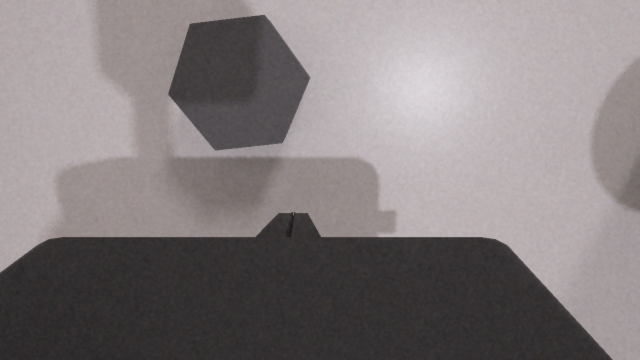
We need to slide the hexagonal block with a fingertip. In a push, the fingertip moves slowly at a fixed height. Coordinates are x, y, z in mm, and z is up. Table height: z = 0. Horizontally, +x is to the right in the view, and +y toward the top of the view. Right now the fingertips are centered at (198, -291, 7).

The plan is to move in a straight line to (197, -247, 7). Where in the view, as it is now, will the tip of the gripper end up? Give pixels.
(286, 113)

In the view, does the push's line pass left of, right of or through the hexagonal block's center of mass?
Right of it

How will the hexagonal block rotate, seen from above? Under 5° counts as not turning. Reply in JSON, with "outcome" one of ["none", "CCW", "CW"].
{"outcome": "CCW"}

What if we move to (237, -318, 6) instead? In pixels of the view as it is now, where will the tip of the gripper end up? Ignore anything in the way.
(380, 270)
